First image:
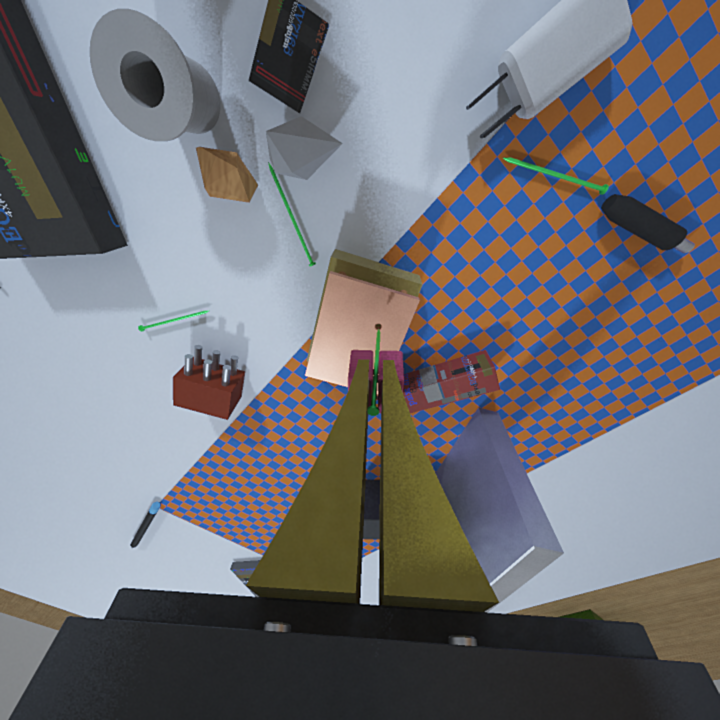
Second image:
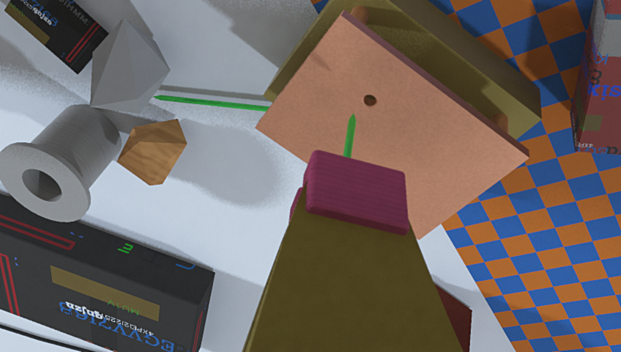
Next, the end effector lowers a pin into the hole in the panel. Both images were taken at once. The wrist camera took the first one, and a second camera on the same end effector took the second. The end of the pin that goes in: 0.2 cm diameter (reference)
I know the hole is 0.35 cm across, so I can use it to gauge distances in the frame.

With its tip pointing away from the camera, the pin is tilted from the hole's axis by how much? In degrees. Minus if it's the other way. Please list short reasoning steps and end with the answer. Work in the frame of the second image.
Tip at (353, 113)
10 mm back along its center line: (349, 139)
If it were straight, that would be at (345, 136)
The difference has a component of 1.2 px away from the camera
At about 3.3 px/mm, that's 1.2 / 3.3 = 0.4 mm
Its tail end leans asin(0.4 / 10) = 2° that way, so its tip points toward the camera
Answer: -2
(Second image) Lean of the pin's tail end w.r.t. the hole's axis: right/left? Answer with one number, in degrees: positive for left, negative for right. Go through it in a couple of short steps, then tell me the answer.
Tip at (353, 113)
10 mm back along its center line: (349, 139)
If it were straight, that would be at (345, 136)
The difference has a component of 5.2 px right
At about 4.16 px/mm, that's 5.2 / 4.16 = 1.2 mm
Its tail end leans asin(1.2 / 10) = 7° that way, so its tip points left
Answer: -7
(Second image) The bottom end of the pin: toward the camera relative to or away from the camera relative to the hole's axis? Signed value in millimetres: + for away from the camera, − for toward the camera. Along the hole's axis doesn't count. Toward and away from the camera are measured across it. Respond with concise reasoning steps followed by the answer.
The second image: tip at (353, 113), hole at (369, 101)
The first image: tip at (378, 329), hole at (378, 326)
Let g be the gap along the axis, d the offset away from the second image's camera, and s the offset to the right in the second image
s ≈ -2.8 mm
In the second image it looks 4.3 mm out along the axis: 0.56 g + 0.83 d + 0.01 s = 4.3
In the first image it looks 0.3 mm across the axis (right is positive): -1.0 d + 0.06 s = 0.3
Solving: g = 8.4 mm, d = -0.5 mm
Answer: -0.5
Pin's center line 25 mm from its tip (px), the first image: (376, 362)
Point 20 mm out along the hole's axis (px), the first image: (377, 346)
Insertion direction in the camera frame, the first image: [0.06, -0.53, 0.84]
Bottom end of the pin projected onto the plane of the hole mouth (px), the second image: (359, 96)
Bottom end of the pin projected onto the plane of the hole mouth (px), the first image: (379, 321)
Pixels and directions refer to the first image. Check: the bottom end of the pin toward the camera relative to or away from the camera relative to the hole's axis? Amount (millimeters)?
2.8 mm toward
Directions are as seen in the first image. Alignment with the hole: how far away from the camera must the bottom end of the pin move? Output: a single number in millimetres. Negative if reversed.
2.8
